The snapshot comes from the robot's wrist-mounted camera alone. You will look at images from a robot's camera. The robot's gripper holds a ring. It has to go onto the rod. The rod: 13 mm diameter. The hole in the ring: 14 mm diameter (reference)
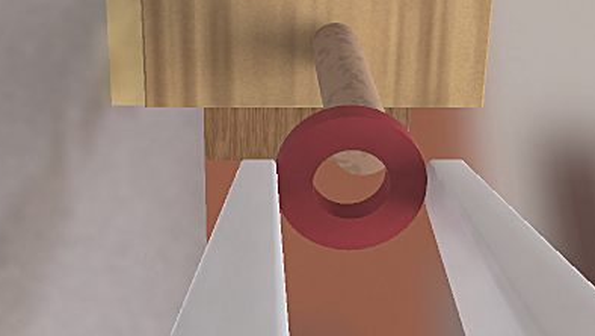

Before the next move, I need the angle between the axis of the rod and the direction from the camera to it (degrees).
34 deg
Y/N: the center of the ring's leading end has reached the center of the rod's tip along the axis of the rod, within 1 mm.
No
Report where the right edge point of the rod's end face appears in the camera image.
(394,140)
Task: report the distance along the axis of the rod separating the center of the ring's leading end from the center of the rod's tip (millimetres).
12 mm
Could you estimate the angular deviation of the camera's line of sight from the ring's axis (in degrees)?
34 deg
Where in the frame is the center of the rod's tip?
(363,147)
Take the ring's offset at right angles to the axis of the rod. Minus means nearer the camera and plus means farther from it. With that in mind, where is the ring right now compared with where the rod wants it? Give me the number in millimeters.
-4 mm
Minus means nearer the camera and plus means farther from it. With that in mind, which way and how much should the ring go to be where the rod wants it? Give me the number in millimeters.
+4 mm
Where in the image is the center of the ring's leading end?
(348,170)
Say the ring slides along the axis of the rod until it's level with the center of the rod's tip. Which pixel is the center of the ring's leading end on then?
(340,135)
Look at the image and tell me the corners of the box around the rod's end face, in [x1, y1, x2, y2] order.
[332, 119, 395, 174]
